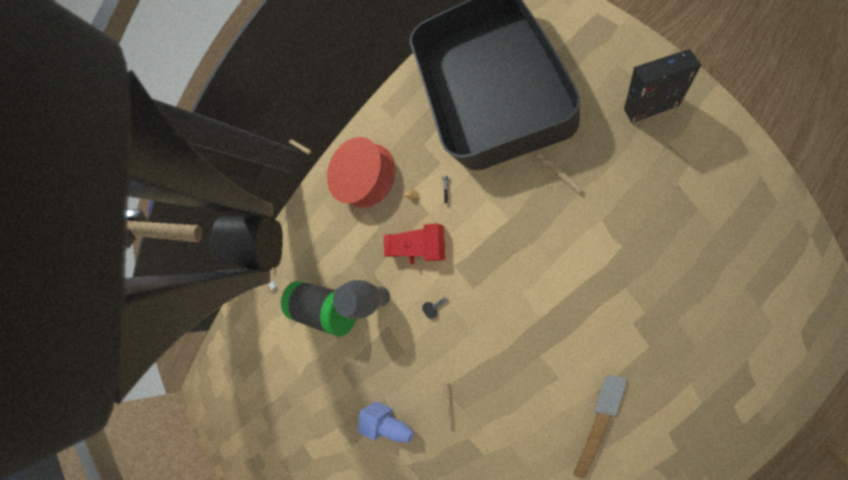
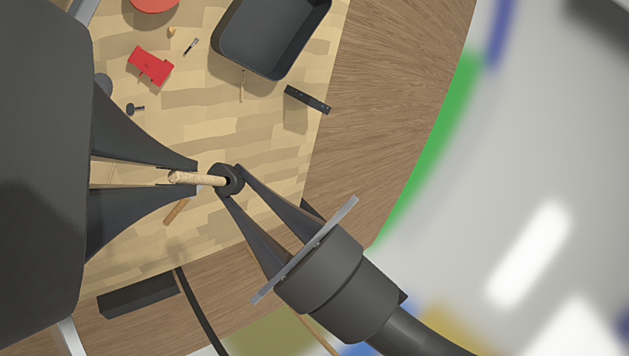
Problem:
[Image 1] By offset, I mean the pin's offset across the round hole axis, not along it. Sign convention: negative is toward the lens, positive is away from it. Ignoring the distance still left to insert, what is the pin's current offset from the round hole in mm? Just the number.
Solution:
-1.3
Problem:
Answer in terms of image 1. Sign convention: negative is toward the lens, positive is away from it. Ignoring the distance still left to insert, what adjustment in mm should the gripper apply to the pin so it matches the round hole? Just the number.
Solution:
1.3
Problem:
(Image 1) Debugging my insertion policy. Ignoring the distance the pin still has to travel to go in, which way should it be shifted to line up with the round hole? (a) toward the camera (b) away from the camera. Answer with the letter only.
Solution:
b
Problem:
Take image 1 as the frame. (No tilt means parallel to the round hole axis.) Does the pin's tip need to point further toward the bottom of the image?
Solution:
No
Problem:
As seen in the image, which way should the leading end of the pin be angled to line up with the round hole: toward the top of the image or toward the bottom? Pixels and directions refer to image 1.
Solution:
top
